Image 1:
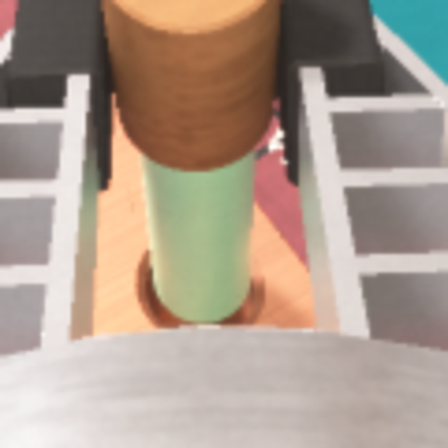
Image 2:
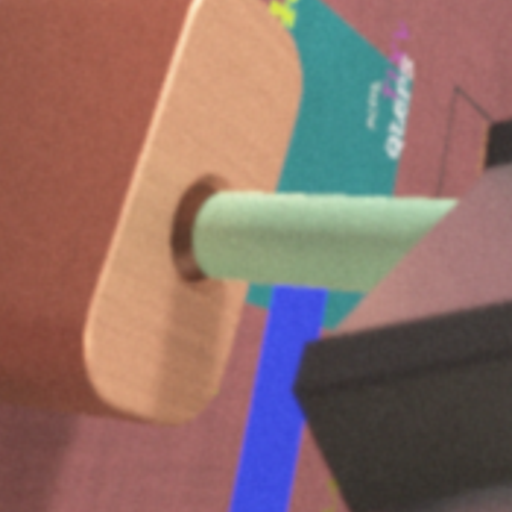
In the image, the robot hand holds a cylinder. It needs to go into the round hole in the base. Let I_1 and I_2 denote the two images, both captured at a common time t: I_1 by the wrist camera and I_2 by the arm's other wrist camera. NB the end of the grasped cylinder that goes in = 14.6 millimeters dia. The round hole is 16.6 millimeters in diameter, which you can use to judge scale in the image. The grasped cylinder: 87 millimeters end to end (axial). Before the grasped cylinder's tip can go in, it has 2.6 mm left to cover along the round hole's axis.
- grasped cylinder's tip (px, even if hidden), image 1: (202, 278)
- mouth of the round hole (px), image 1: (200, 284)
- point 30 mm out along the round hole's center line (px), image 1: (219, 178)
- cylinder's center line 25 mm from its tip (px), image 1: (199, 209)
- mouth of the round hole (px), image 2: (208, 233)
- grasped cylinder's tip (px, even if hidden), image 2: (219, 235)
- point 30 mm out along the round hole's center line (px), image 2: (367, 244)
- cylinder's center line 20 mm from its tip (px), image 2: (314, 241)
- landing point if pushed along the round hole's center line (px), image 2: (206, 234)
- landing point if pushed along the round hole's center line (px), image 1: (200, 286)

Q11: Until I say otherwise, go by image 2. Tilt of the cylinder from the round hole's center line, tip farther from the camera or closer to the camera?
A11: farther

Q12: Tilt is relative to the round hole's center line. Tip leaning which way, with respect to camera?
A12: Away from the camera.
